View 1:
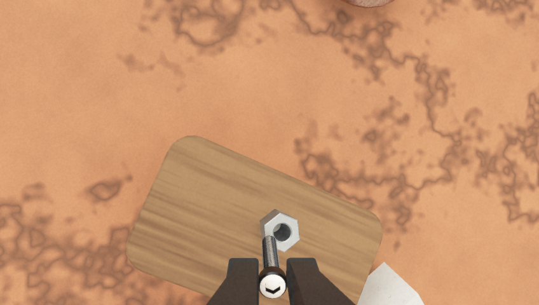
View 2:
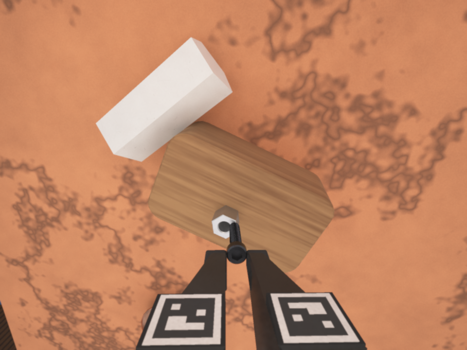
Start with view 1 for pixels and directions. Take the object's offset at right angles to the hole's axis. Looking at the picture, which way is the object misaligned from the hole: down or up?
Down

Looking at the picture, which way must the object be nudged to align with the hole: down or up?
Up

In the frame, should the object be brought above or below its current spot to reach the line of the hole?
Above

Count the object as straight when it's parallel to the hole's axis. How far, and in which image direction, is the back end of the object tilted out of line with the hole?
8.6° to the left

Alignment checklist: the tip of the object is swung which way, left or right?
right

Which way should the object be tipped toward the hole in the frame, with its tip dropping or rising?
dropping

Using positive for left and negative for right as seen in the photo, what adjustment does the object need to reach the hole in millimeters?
-6 mm

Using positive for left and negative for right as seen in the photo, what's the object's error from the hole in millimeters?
+6 mm

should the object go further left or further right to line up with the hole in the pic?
further right
